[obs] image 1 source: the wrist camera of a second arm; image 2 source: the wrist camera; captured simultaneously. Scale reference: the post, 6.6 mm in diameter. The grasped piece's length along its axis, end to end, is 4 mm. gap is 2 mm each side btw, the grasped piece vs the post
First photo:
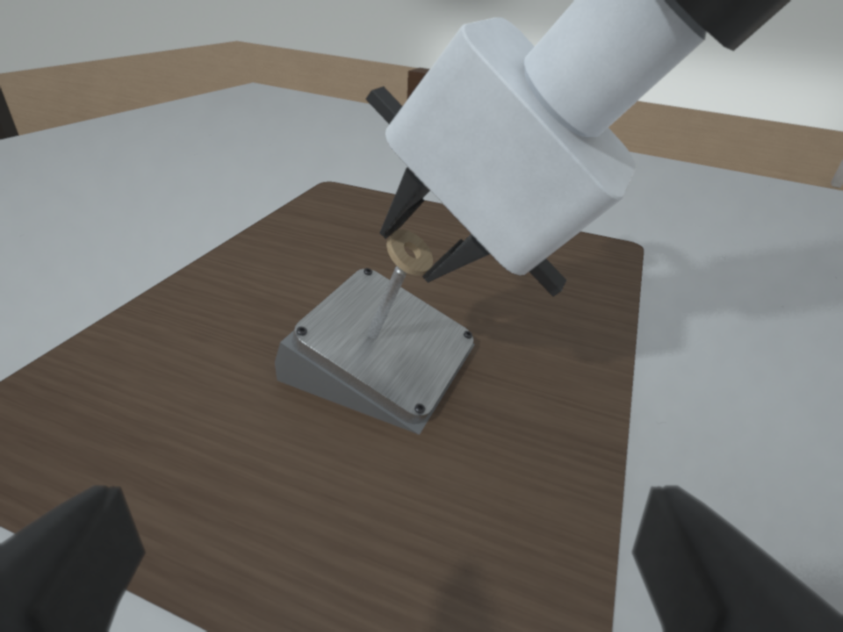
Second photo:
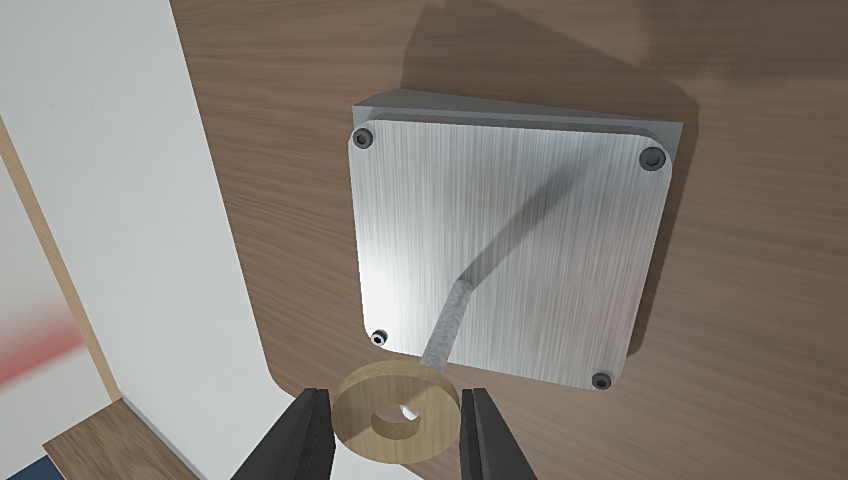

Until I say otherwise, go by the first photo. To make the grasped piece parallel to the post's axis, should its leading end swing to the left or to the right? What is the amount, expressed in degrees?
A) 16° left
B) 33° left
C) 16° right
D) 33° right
C
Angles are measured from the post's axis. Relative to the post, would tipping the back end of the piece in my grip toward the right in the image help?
No
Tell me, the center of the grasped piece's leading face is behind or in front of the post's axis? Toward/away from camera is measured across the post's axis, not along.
Behind
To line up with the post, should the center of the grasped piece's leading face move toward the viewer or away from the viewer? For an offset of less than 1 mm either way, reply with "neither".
Toward
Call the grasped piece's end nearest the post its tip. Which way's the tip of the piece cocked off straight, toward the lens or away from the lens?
Away
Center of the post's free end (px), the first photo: [401, 268]
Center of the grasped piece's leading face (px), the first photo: [407, 254]
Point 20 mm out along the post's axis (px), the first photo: [415, 239]
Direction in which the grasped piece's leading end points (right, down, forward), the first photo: [-0.57, 0.49, 0.65]
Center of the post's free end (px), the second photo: [412, 413]
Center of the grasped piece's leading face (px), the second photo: [397, 406]
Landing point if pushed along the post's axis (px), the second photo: [404, 389]
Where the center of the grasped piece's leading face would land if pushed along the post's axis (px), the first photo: [404, 261]
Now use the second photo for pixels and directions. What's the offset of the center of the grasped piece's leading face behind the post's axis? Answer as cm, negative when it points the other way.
-0.60
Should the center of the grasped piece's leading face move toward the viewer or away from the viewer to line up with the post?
Away
